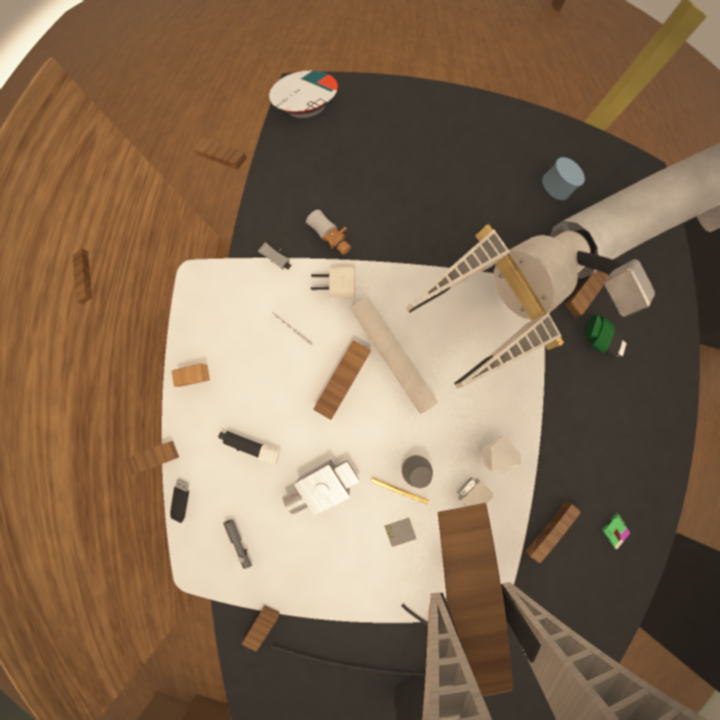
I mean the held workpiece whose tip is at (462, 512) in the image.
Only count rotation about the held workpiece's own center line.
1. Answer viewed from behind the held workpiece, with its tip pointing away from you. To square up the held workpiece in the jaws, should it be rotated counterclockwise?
no
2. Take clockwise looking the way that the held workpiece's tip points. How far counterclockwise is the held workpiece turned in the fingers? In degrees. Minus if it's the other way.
17
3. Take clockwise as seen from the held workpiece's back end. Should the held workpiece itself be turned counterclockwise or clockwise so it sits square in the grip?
clockwise
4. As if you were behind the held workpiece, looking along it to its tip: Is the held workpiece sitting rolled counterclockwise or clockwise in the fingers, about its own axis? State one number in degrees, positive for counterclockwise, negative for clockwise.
17
